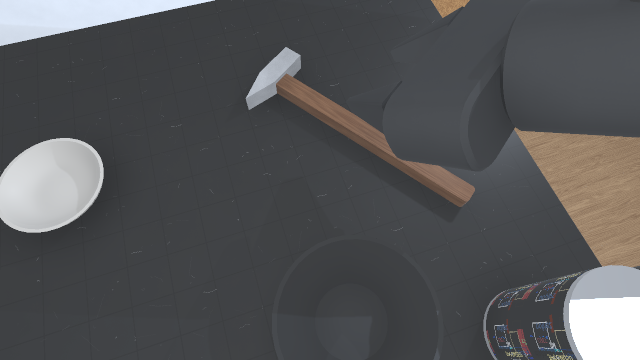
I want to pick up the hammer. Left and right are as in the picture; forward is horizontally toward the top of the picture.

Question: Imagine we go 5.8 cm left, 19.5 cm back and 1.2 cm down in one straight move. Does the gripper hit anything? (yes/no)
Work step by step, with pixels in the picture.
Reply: Path of the gripper's tip: (372, 78) to (297, 333)
Height above the table: 8.4 cm to 7.2 cm
Nothing is in the way.
Answer: no
